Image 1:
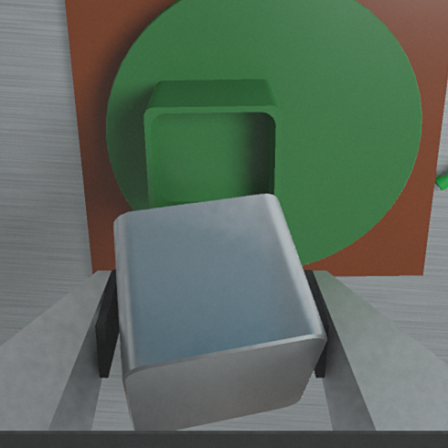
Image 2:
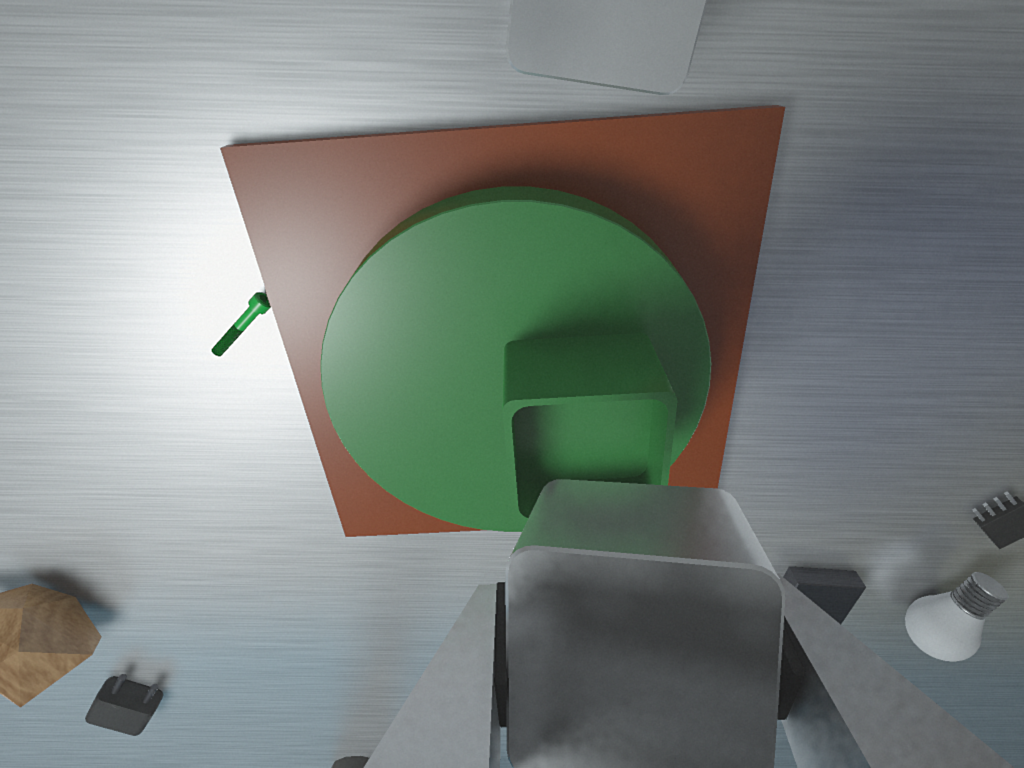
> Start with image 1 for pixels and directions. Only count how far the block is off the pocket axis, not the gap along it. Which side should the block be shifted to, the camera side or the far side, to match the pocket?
The camera side, 3.8 mm.
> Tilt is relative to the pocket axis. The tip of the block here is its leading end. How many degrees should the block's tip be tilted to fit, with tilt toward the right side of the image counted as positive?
11.5°
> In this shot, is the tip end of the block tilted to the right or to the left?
It's tilted to the left.
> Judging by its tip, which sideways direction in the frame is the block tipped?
Left
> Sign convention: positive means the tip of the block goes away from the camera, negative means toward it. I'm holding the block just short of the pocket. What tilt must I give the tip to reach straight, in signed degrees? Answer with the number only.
24.6
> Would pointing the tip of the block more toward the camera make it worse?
Yes
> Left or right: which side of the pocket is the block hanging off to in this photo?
left
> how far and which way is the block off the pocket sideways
5.3 mm left
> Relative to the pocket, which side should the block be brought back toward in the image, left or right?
Right
